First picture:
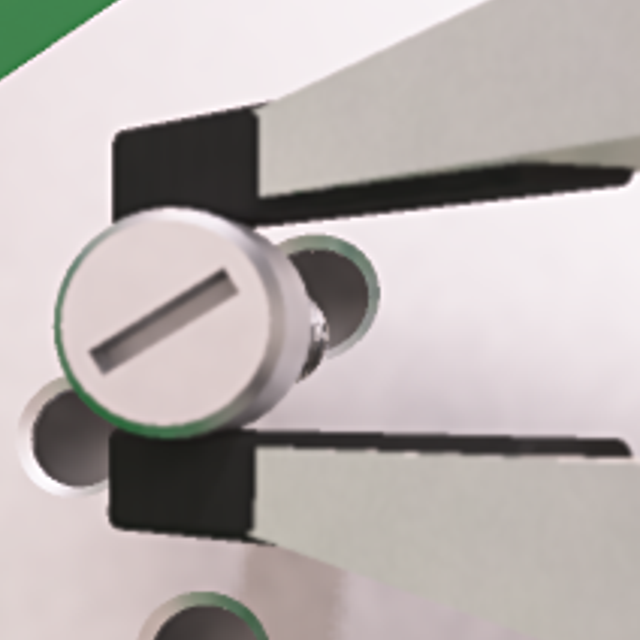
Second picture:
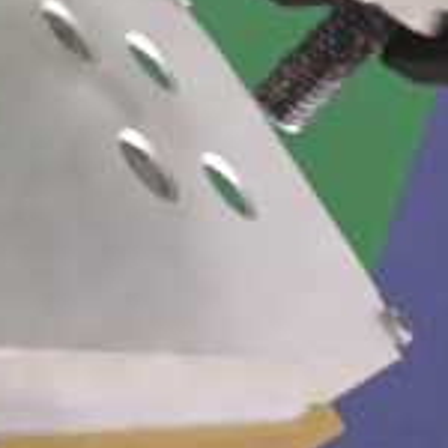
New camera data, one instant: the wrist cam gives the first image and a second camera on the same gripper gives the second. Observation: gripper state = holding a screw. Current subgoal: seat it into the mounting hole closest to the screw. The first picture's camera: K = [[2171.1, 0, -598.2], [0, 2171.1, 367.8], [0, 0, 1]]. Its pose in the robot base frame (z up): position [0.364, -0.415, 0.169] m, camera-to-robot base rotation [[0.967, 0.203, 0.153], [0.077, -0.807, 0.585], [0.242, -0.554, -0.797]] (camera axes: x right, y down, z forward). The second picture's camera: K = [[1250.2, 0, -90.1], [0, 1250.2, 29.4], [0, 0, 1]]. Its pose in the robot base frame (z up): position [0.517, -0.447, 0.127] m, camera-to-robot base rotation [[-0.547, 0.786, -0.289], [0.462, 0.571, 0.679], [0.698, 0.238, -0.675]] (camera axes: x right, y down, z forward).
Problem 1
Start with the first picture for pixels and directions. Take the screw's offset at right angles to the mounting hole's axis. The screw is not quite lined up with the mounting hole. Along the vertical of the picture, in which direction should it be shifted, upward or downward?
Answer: Upward
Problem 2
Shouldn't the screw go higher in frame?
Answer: Yes
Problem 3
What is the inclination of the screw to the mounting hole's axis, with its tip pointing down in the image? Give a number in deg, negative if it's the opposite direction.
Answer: -11
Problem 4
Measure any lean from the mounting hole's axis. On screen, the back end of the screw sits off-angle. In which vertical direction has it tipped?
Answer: Down
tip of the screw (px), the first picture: (276, 337)
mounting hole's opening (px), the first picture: (308, 298)
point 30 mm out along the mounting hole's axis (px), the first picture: (194, 195)
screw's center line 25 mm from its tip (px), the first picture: (177, 324)
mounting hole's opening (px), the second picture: (229, 186)
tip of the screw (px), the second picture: (274, 110)
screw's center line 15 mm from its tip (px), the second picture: (354, 26)
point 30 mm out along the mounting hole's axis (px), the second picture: (415, 49)
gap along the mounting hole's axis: 13 mm
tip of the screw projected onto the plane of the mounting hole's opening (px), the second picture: (199, 166)
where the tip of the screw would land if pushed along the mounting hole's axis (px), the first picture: (320, 373)
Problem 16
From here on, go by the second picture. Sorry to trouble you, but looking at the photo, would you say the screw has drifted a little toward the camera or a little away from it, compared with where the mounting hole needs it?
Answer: toward
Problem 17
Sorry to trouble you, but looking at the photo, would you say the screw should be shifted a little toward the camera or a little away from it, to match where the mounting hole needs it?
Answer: away
